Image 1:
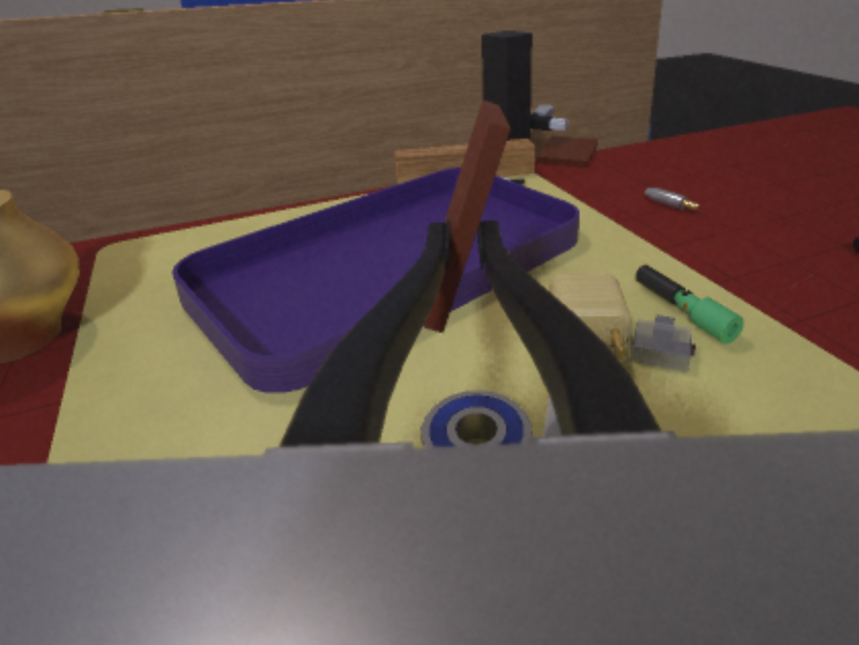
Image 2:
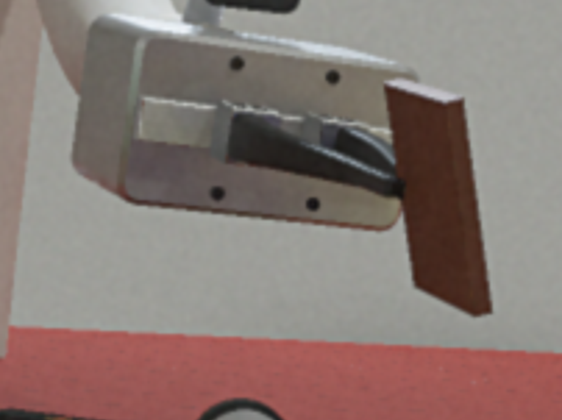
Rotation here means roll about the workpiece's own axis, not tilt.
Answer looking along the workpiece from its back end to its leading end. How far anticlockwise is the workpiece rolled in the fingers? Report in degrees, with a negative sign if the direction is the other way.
-19

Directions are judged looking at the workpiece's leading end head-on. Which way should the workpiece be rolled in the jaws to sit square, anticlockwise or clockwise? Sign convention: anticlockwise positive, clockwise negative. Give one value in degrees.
-19

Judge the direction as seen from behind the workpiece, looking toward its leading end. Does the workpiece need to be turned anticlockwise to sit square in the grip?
yes
